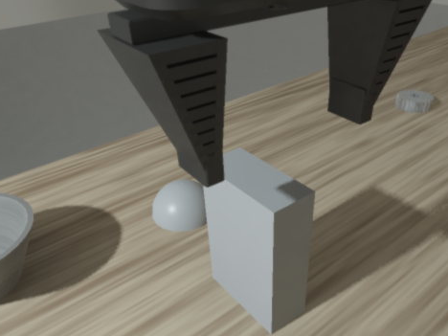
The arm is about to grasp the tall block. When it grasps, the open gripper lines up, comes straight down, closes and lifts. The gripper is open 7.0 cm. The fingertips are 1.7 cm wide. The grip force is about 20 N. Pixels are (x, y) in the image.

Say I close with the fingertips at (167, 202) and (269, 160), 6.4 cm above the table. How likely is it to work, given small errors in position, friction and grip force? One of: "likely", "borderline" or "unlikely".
likely
